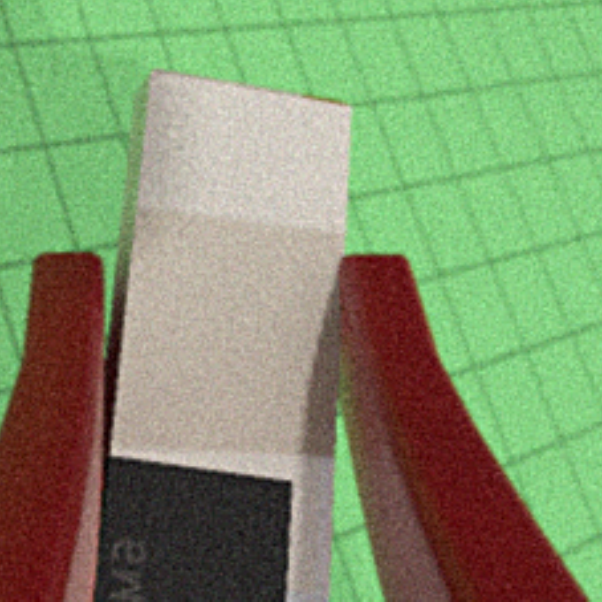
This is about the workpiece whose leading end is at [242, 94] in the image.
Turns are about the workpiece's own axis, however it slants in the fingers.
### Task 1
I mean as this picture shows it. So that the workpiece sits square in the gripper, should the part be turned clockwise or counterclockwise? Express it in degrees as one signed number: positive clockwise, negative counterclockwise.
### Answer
-12
